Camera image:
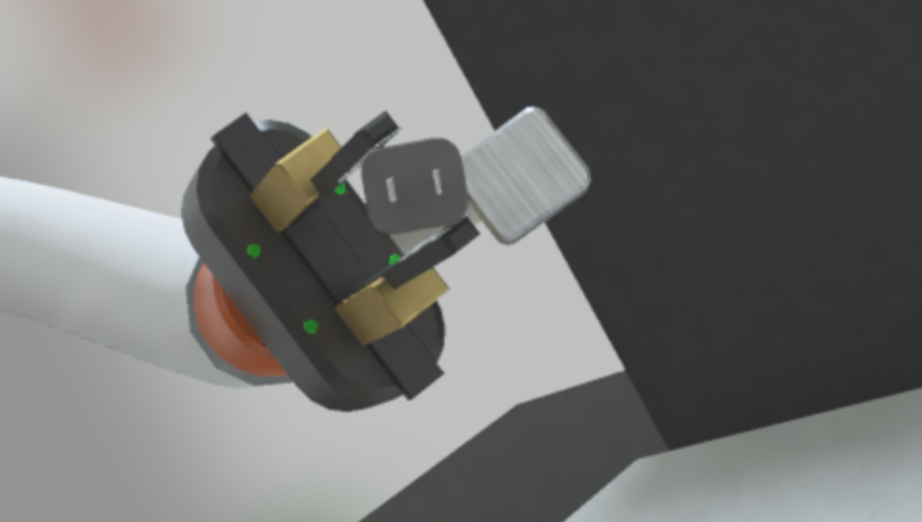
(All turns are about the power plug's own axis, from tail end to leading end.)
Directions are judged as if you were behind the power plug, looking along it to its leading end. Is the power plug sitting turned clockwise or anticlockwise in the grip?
anticlockwise
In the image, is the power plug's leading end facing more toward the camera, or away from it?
toward
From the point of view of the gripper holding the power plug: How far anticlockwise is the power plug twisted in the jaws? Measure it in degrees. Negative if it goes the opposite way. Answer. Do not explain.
26.9
